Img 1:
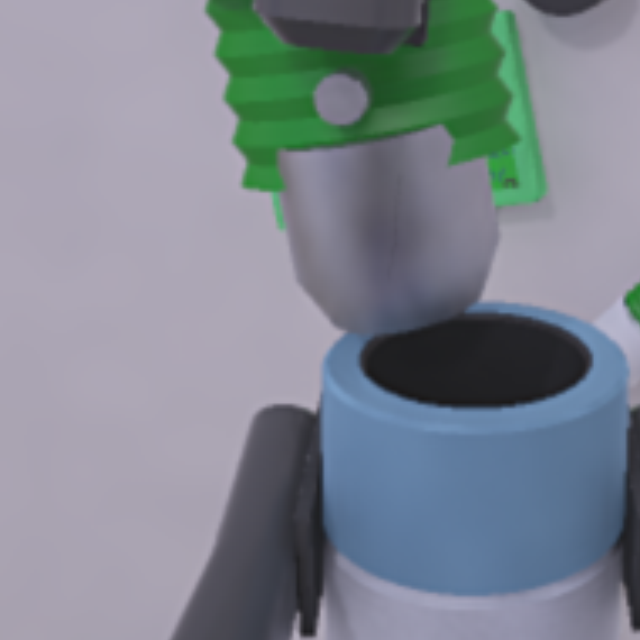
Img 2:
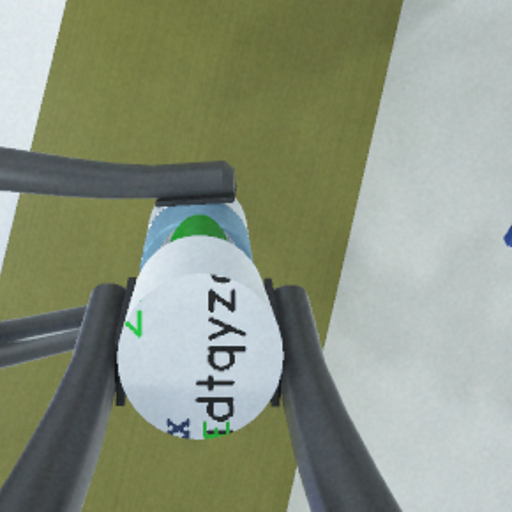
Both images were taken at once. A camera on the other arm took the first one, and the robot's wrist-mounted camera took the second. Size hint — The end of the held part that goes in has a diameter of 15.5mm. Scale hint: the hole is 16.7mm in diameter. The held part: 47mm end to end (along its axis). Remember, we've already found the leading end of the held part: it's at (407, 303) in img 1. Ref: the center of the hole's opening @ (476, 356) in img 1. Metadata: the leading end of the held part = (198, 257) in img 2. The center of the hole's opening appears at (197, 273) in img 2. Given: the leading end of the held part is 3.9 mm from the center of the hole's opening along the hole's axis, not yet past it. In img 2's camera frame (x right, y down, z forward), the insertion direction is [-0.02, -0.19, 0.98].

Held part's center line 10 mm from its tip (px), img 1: (383, 175)
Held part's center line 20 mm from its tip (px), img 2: (198, 289)
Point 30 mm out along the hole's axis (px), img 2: (195, 362)
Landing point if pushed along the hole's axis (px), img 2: (198, 249)
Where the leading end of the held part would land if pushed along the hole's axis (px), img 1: (407, 351)
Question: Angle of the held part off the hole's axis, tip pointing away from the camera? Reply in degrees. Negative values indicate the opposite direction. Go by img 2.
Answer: 10.8
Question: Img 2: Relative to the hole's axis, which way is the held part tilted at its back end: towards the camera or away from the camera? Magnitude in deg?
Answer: 10.8° towards
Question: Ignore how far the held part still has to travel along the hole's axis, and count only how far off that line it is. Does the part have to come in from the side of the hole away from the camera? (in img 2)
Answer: No
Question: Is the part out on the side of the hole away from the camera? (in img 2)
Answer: No
